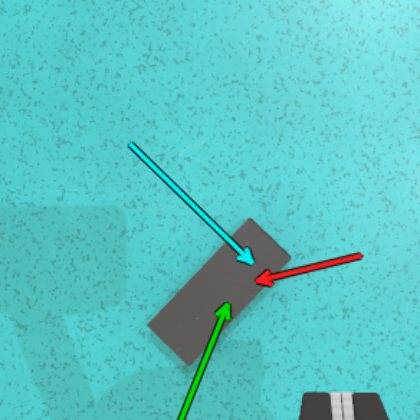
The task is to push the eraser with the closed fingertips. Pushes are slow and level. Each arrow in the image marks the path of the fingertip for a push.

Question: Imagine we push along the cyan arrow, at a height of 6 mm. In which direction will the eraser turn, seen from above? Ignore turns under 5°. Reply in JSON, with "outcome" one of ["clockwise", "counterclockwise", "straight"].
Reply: {"outcome": "clockwise"}
